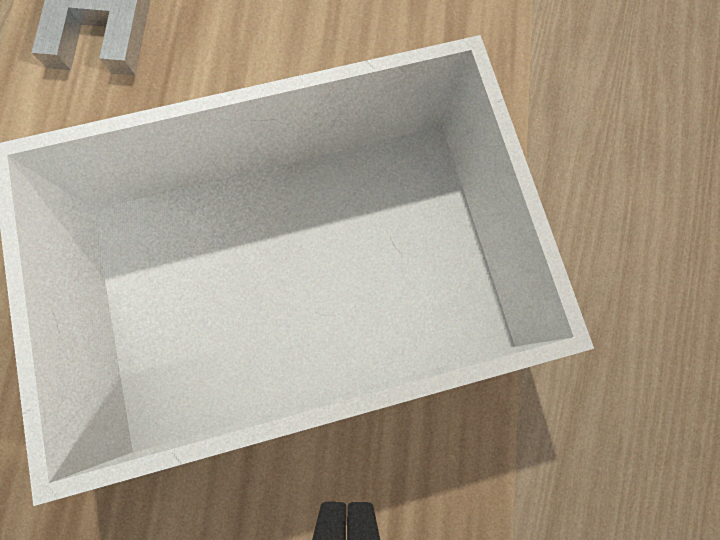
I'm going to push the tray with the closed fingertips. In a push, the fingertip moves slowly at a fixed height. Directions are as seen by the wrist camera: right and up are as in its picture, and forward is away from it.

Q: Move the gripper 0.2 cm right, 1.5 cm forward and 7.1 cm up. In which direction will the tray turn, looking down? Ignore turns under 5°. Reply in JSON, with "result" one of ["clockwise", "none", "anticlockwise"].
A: {"result": "anticlockwise"}

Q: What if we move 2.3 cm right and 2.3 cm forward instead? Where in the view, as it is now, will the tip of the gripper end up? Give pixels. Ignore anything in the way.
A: [426, 479]

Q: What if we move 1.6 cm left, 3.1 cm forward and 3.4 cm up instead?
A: [296, 358]
